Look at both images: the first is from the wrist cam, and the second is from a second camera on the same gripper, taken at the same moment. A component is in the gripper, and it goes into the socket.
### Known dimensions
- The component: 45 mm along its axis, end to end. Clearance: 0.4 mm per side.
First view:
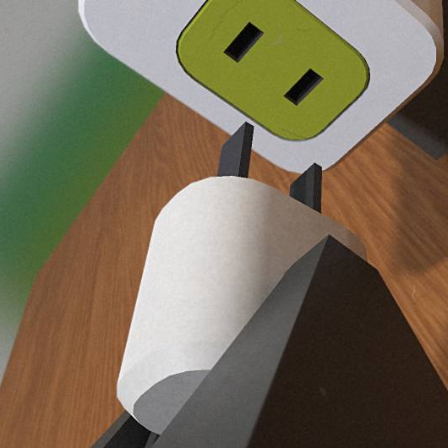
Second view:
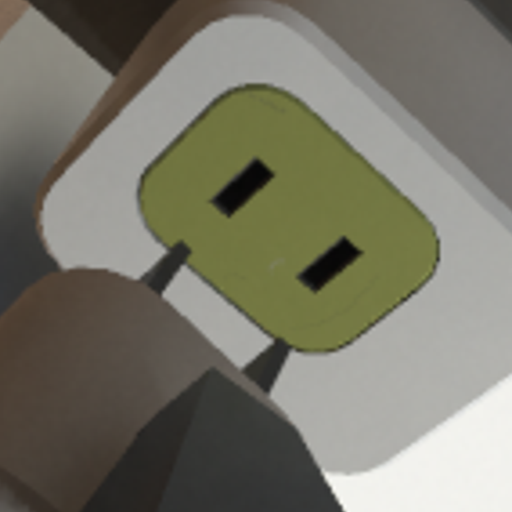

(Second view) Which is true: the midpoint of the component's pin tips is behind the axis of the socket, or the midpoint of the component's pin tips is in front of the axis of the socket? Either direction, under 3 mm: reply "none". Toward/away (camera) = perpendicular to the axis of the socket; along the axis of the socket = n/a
none

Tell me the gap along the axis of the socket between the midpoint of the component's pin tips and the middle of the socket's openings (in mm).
21.2

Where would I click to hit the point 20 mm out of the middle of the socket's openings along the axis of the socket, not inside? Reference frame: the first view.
(254, 134)

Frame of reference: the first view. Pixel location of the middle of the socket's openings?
(274, 65)

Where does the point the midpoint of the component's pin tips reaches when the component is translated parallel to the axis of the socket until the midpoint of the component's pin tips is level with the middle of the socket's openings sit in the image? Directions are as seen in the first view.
(291, 81)

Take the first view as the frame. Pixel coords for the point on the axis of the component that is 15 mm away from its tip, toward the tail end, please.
(266, 226)

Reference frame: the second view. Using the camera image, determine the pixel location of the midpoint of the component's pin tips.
(216, 311)

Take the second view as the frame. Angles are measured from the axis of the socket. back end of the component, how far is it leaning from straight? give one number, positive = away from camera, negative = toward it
-2.8°

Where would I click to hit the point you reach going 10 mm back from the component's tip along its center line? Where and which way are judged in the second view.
(181, 367)

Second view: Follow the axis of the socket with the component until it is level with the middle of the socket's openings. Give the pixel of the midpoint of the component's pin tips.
(261, 199)

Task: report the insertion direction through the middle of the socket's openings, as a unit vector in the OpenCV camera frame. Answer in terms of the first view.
[0.03, -0.68, 0.73]

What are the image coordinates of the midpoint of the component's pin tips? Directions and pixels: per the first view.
(273, 155)

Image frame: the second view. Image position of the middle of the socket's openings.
(285, 226)

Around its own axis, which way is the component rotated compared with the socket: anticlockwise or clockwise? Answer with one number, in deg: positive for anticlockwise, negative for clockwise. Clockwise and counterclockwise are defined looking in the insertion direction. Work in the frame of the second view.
0.0

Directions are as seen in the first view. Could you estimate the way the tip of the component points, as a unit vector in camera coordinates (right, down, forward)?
[-0.05, -0.74, 0.67]

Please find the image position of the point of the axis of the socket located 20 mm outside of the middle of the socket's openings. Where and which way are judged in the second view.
(247, 334)

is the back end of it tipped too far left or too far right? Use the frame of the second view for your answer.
left

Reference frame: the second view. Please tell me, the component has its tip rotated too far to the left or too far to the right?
Too far to the right.
